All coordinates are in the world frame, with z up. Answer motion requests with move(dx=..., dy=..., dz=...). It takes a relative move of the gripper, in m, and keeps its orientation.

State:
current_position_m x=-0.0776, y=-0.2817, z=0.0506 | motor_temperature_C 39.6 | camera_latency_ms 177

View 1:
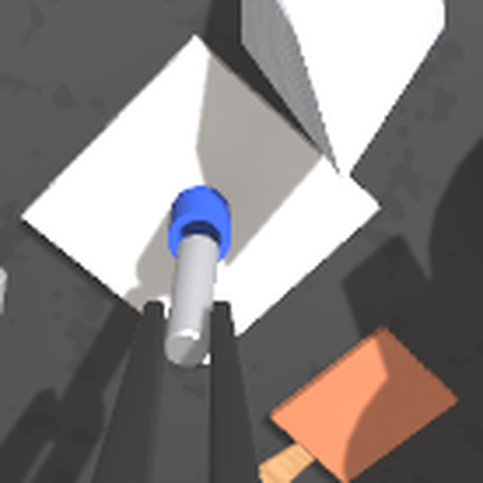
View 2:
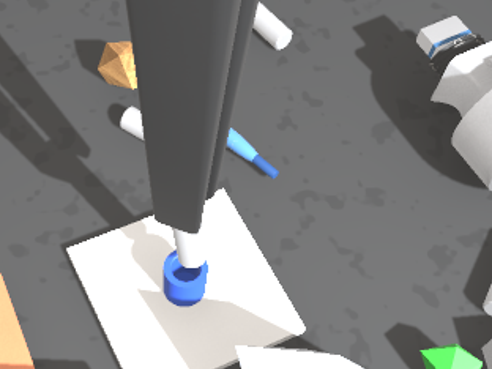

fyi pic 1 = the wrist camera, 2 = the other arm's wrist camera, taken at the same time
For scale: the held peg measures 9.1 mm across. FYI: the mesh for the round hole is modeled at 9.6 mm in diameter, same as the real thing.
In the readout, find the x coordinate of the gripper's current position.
-0.0776 m
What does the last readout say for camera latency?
177 ms
